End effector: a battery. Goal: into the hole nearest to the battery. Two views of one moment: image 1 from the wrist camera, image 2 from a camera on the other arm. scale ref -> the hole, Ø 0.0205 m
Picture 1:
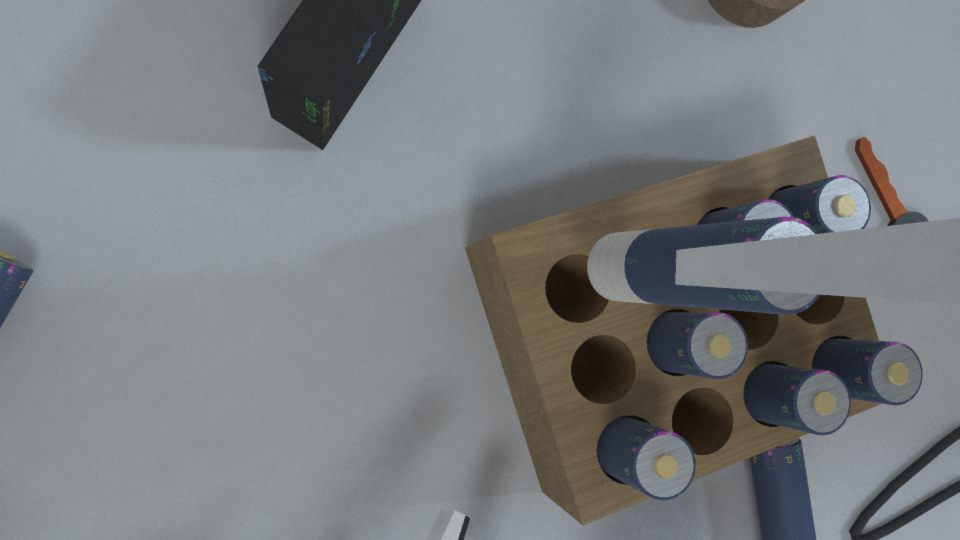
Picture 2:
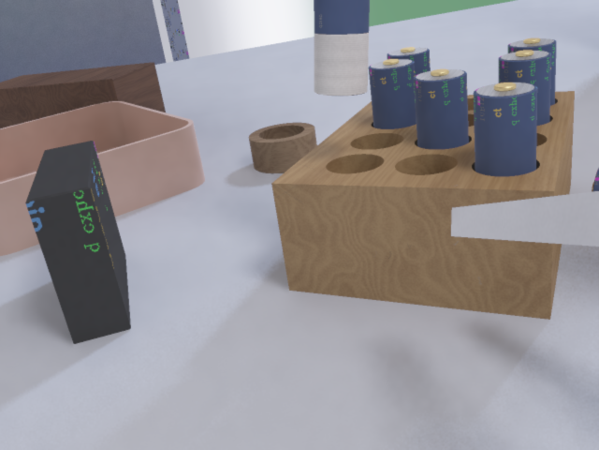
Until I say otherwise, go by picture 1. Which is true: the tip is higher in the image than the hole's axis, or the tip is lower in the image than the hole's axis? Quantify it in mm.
4.6 mm higher

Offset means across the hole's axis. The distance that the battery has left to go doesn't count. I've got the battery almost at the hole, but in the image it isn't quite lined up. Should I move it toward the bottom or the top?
bottom

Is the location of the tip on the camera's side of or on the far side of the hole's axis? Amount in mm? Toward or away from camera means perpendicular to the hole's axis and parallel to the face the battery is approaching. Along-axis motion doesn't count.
3.2 mm to the far side

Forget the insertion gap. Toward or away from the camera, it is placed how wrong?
Too far away from the camera

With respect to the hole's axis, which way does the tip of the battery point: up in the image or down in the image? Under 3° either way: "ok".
Up

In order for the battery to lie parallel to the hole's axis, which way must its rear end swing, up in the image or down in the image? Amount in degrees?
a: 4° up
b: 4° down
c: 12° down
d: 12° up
a

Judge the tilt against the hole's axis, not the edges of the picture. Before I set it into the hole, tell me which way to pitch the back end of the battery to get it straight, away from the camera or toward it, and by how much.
Toward the camera by 7°
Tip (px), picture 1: [617, 266]
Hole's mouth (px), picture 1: [578, 288]
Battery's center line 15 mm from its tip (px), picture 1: [647, 266]
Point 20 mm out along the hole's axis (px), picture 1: [602, 286]
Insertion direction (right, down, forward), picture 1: [-0.20, 0.06, 0.98]
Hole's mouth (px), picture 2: [354, 163]
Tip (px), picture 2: [340, 92]
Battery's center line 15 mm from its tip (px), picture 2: [341, 47]
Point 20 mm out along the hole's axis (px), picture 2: [348, 107]
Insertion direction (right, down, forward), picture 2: [0.14, 0.91, 0.40]
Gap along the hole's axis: 24.4 mm
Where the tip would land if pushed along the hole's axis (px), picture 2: [348, 159]
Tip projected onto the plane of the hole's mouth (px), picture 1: [586, 271]

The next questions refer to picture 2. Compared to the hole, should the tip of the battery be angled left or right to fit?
Right.

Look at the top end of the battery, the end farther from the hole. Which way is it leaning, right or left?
Right
